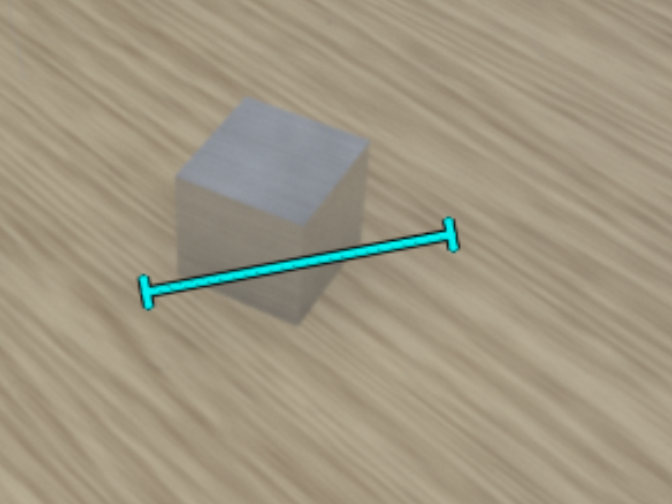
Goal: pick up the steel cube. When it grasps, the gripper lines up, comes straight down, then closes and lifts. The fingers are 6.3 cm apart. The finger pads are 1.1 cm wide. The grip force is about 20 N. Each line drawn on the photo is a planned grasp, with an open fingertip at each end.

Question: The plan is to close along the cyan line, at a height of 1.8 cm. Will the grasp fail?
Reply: Yes
